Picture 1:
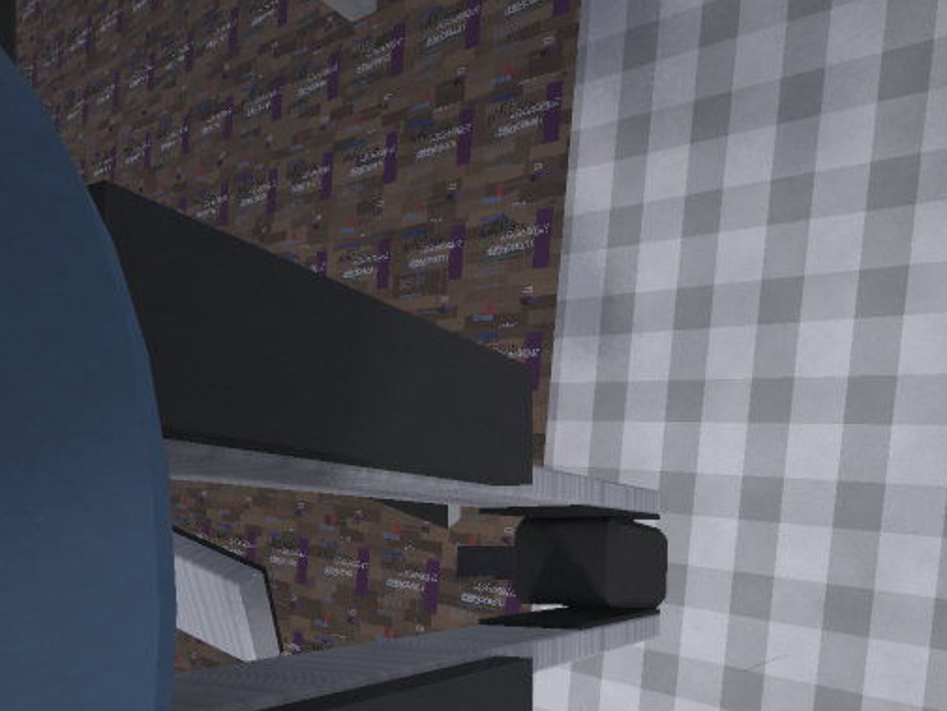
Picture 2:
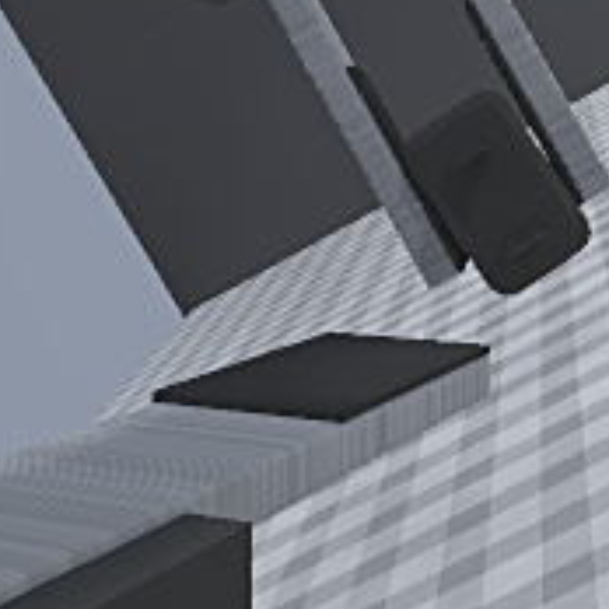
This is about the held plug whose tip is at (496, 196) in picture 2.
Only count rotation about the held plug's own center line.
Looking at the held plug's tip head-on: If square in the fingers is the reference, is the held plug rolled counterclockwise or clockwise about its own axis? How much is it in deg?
counterclockwise, 4.7°
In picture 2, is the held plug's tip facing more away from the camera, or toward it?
toward
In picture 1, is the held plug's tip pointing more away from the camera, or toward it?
away
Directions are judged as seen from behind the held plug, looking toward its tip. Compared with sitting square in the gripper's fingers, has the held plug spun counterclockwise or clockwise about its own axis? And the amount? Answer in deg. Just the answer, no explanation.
clockwise, 4.7°
